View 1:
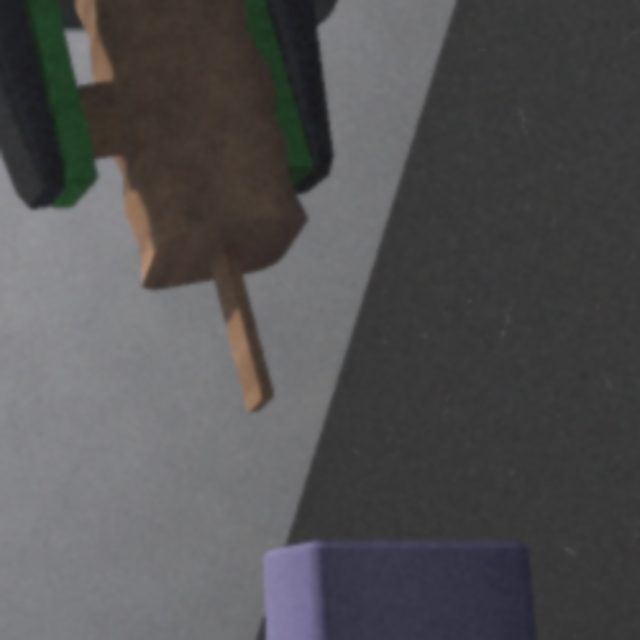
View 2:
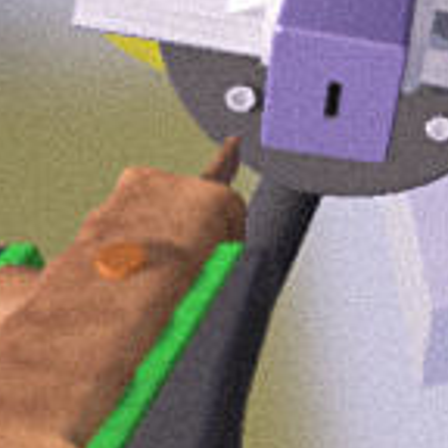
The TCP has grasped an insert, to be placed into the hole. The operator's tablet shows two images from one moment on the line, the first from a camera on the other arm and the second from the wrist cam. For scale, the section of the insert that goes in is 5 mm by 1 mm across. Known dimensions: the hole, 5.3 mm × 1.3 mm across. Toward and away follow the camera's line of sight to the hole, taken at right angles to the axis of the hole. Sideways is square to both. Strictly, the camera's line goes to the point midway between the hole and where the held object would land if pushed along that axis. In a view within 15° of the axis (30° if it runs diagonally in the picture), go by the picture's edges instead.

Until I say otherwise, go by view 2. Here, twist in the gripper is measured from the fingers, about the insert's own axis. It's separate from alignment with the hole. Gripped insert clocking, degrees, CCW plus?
-18°
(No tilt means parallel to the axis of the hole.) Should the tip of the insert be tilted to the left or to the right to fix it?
The tip should be tilted to the left.
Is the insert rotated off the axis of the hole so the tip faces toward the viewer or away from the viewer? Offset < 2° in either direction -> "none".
away
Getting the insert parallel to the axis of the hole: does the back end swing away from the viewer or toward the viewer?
away
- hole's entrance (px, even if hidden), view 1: [383, 546]
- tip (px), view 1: [261, 404]
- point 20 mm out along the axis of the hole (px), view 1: [364, 263]
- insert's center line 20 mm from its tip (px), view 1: [193, 145]
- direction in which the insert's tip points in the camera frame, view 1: [0.20, 0.93, -0.30]
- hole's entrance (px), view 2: [333, 100]
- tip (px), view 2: [234, 154]
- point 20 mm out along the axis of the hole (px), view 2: [304, 236]
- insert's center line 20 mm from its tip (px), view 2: [137, 294]
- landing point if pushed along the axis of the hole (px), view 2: [253, 92]
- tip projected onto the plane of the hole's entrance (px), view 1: [267, 546]
